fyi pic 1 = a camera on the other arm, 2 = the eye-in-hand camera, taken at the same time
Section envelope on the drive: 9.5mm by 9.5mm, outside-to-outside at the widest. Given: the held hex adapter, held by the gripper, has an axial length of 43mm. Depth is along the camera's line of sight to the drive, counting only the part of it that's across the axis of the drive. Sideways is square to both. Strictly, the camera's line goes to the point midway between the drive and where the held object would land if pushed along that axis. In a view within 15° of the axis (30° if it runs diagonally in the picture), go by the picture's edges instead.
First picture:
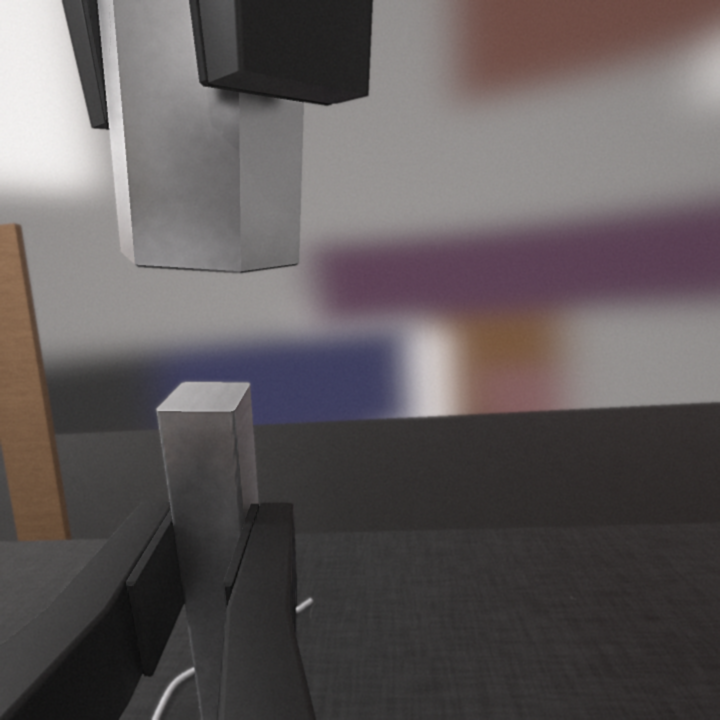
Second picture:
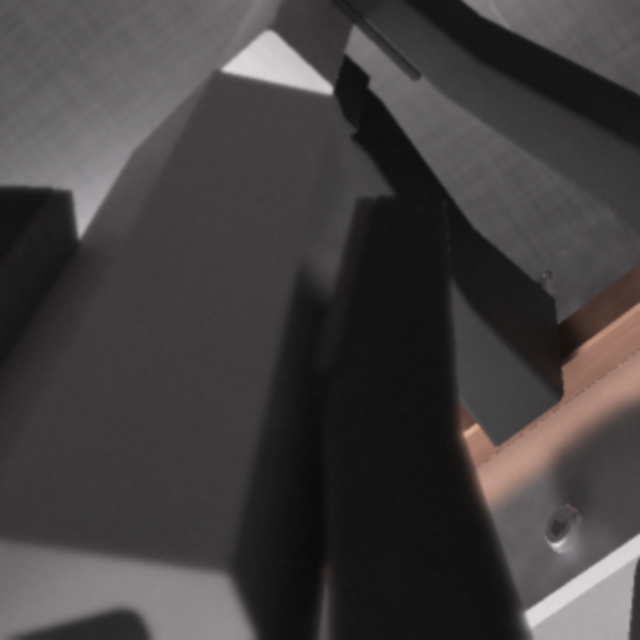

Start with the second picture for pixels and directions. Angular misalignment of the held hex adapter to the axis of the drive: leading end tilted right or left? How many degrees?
left, 2°
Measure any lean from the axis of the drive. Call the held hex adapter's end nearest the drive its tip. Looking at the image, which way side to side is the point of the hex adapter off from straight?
Left
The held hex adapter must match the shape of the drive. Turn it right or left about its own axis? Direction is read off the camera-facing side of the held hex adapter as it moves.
left
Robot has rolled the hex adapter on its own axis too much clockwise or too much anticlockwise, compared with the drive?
clockwise
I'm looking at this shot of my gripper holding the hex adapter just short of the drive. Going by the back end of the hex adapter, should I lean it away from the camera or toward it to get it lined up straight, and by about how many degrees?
Away from the camera, 3°
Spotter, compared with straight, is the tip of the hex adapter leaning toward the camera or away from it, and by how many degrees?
Away from the camera, 3°
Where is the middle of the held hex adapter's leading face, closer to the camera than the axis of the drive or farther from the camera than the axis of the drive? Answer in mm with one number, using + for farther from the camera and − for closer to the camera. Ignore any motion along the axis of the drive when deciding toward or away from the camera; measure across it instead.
-1.9
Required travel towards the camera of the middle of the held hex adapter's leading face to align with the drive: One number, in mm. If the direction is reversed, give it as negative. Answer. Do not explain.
-1.9
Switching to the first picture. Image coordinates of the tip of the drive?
[206, 395]
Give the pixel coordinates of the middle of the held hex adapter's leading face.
[211, 260]
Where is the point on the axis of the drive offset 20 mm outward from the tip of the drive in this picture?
[189, 235]
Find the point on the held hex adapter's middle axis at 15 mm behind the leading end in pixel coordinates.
[206, 114]
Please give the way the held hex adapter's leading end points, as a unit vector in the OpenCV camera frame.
[-0.07, 0.94, 0.32]
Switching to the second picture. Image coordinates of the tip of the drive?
[270, 87]
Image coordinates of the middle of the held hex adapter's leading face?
[254, 173]
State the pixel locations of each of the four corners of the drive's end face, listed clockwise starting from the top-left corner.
[204, 85], [269, 27], [335, 90], [271, 145]
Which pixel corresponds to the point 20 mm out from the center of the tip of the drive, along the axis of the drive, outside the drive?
[218, 202]
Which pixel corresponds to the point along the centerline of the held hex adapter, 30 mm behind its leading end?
[154, 459]
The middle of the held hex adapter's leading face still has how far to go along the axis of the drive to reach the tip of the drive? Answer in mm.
17.3 mm
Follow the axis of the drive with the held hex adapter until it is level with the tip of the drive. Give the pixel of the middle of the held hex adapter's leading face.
[293, 78]
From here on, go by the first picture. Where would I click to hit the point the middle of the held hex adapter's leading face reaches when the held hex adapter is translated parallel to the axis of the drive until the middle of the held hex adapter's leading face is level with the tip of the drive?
[223, 398]
